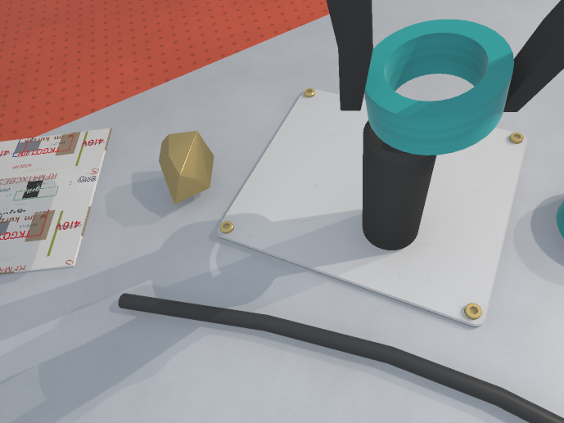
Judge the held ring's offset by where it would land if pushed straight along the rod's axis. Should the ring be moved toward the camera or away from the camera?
toward the camera
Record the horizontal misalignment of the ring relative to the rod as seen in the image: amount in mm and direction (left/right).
8 mm right
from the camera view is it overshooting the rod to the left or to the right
to the right
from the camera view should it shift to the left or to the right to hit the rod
to the left
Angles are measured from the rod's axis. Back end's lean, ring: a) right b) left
b
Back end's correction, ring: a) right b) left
a
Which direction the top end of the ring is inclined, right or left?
It is inclined to the left.
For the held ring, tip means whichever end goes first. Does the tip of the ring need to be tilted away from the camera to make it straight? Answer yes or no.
no
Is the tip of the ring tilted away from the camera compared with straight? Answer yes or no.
yes
